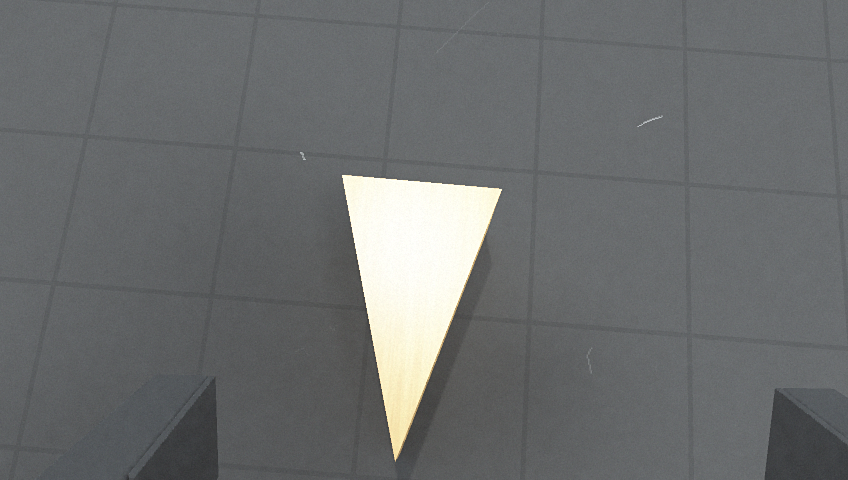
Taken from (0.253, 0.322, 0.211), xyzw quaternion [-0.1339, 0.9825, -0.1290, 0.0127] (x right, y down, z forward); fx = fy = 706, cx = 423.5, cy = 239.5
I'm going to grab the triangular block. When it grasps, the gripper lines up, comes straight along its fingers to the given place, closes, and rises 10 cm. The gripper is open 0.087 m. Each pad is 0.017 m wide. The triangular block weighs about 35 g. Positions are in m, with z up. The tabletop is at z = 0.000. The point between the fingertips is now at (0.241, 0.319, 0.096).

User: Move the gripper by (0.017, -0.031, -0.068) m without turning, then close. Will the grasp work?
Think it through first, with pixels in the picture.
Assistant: Open fingertips: (266, 291) and (596, 298)
Their height above the table: 0.028 m
Way in: clear.
The fingers overlap it by 0.020 m from their tips.
Width at the pads: 0.029 m
Once gripped, the pads press on it about 15° from head-on.
Weight: about 35 g
Center of mass: (413, 285)
The pads can hold that.
Answer: Yes.

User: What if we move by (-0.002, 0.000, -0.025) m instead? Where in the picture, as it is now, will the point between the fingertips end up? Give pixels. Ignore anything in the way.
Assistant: (488, 434)

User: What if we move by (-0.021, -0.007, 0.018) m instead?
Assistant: (674, 423)
